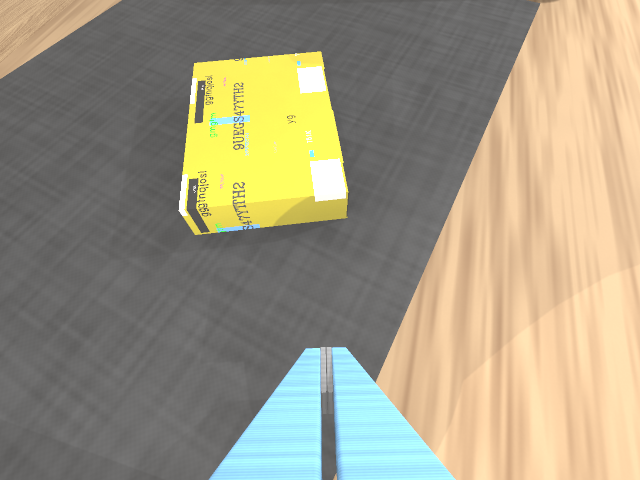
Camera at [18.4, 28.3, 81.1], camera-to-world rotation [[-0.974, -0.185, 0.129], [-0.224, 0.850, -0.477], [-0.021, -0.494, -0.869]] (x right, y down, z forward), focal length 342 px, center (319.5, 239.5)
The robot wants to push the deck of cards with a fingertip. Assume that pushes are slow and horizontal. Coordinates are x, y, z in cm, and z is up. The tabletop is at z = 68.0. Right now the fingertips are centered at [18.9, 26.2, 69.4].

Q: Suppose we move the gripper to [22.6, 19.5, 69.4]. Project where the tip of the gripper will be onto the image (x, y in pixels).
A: [275, 183]

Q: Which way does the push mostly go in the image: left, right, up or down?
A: up

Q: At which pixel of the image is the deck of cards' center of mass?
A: [264, 134]

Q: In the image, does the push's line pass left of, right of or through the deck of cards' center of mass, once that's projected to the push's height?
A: Through it

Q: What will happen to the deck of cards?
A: It slides along with almost no turn.

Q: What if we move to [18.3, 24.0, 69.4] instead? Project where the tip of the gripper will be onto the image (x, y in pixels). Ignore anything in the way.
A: [355, 300]

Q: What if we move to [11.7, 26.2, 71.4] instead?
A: [607, 407]

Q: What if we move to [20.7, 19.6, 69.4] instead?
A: [317, 191]

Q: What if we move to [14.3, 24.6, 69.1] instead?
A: [468, 343]
